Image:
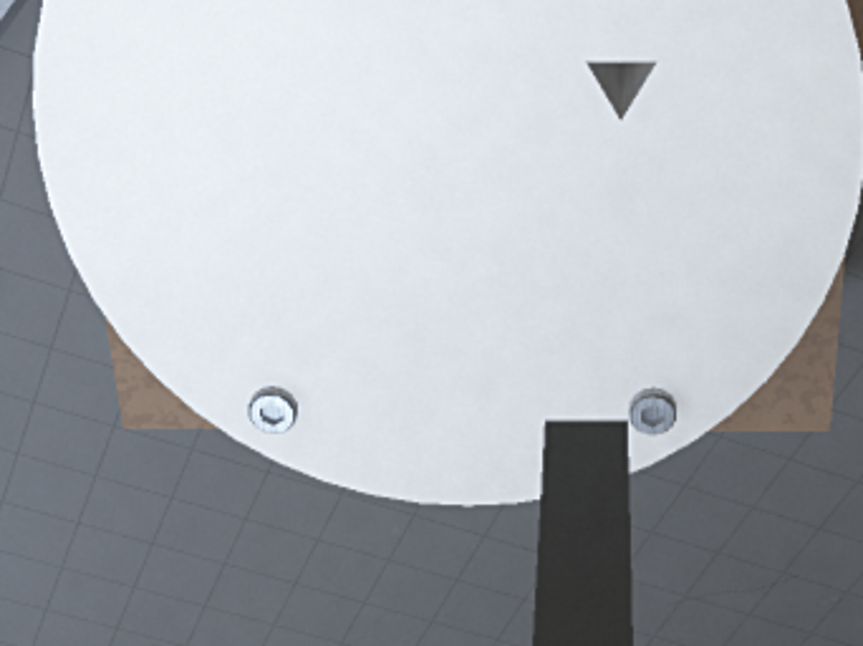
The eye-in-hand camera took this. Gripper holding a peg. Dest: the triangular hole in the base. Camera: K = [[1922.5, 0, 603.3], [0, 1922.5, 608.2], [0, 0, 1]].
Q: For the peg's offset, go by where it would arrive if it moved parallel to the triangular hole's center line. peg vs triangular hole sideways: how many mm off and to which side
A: 3.8 mm, left

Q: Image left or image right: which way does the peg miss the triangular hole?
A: Image left

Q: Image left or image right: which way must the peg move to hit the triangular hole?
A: Image right

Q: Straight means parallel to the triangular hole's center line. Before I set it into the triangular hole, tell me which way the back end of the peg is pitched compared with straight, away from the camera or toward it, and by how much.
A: Toward the camera by 2°

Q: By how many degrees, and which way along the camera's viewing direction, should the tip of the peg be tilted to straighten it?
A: 2° toward the camera

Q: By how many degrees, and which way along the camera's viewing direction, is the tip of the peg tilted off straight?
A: 2° away from the camera
